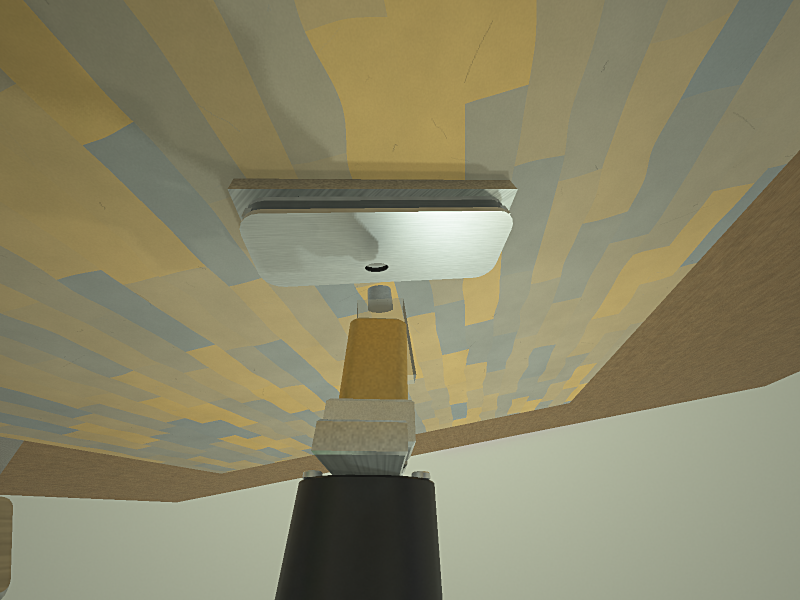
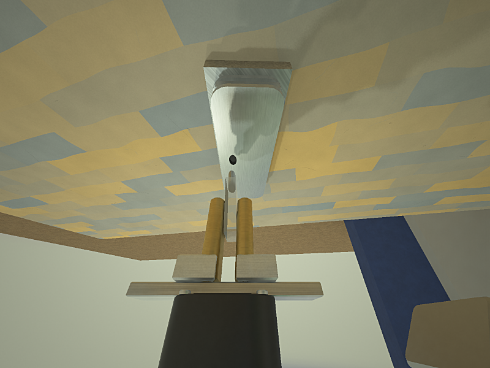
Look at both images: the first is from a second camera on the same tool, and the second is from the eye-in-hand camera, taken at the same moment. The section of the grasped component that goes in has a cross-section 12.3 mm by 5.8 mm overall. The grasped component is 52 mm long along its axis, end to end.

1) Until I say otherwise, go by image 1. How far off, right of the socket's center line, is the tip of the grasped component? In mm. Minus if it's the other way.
0
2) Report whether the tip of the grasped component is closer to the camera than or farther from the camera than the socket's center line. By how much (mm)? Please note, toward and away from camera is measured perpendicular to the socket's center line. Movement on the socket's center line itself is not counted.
0 mm
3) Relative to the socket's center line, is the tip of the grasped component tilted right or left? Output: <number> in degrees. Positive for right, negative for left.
1
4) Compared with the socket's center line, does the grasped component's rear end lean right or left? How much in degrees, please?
left, 1°
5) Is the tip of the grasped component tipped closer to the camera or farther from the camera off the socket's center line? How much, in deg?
farther, 2°
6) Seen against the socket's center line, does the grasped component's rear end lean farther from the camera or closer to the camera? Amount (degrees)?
closer, 2°
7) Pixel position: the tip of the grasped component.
(379, 288)
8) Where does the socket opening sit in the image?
(376, 267)
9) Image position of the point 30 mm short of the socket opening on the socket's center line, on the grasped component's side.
(381, 308)
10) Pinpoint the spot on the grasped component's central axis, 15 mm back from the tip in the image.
(380, 310)
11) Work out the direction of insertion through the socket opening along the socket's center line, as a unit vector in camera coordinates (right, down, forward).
[-0.14, -0.75, 0.64]
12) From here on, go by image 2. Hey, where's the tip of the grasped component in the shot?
(231, 174)
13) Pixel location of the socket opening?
(232, 160)
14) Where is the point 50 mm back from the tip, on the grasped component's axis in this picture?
(231, 234)
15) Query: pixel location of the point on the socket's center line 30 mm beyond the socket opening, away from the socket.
(231, 188)
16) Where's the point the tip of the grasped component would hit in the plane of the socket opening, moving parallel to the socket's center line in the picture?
(232, 160)
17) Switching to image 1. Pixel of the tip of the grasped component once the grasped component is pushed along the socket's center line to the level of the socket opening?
(376, 267)
